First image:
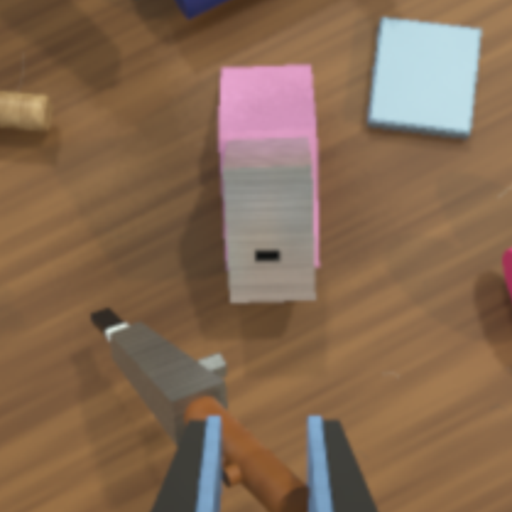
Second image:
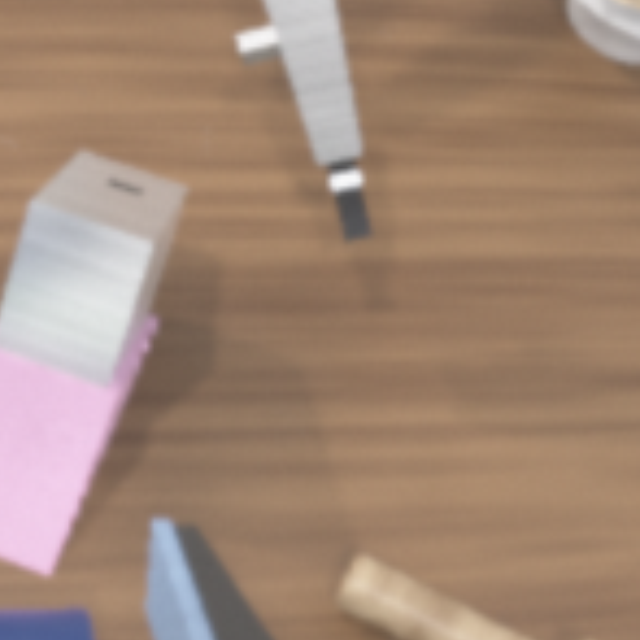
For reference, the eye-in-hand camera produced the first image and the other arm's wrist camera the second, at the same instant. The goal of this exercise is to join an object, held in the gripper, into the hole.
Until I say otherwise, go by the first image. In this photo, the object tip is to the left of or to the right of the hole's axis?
left
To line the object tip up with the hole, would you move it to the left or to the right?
right
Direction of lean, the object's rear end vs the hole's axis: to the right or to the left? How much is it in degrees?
33° right
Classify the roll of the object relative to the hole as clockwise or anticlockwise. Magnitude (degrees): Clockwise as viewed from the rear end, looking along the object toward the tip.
Hard to tell from this view: probably between 16° clockwise and 13° anticlockwise. I'd look again from closer, or from another side.
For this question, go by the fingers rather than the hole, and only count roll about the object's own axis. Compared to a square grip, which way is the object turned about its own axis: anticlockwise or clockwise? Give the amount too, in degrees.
Unclear from this view: somewhere between 17° clockwise and 12° anticlockwise. A closer look or another angle would help.
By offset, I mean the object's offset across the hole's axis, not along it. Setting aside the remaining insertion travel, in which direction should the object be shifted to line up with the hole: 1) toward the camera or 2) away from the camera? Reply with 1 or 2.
1
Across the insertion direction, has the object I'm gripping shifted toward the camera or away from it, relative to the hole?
It has shifted away from the camera.
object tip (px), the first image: x=99, y=314
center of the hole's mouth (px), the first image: x=267, y=255
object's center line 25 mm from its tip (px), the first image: x=158, y=371
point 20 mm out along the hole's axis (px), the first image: x=267, y=296
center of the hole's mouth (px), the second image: x=125, y=187
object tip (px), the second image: x=358, y=237
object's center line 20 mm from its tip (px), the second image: x=326, y=102
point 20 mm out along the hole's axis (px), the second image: x=166, y=52
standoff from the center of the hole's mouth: 1.3 mm
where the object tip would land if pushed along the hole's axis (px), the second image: x=355, y=245
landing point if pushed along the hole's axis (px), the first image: x=100, y=311
